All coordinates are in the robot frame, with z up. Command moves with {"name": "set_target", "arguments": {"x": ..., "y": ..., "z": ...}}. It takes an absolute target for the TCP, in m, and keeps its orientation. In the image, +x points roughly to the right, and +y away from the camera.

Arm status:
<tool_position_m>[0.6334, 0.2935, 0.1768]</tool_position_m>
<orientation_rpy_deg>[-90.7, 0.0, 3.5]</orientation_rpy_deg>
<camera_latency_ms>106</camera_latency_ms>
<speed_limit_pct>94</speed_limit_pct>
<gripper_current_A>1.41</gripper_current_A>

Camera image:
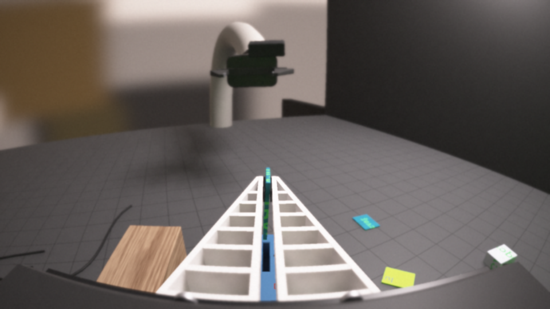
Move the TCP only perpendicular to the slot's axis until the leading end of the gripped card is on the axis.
{"name": "set_target", "arguments": {"x": 0.6342, "y": 0.2867, "z": 0.1768}}
